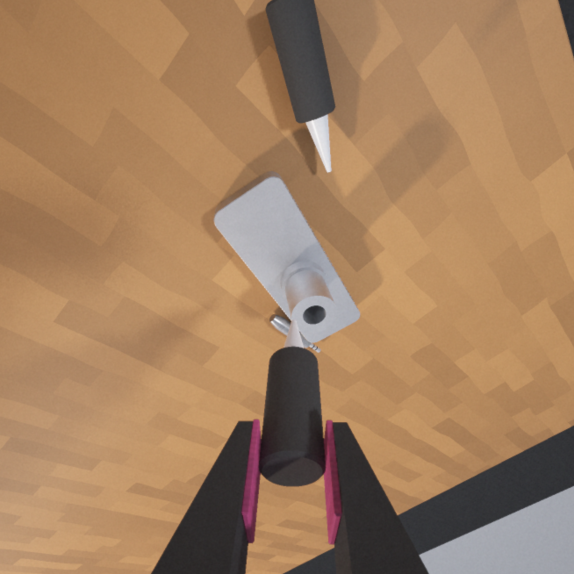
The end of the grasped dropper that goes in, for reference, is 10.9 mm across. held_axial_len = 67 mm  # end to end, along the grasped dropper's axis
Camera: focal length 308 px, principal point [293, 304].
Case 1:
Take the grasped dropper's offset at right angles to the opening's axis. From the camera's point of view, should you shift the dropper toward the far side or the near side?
The far side

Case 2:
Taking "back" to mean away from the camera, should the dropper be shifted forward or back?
back

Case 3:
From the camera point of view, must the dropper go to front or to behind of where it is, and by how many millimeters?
To behind, 13.9 mm

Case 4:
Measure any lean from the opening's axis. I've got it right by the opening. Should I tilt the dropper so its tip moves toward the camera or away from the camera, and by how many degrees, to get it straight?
Tip toward the camera, 2°

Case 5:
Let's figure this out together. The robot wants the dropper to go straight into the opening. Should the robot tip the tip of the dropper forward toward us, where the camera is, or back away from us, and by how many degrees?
Forward toward us, 2 degrees.

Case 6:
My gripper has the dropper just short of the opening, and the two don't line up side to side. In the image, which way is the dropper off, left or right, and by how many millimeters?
Left, 10.5 mm

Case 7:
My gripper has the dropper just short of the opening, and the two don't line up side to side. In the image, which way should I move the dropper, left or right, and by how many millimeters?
Right, 10.5 mm

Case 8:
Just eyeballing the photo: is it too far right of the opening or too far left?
It's too far left.

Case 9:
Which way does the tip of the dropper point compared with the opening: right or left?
Right

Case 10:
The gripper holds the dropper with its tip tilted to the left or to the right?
The tip is tilted to the right.
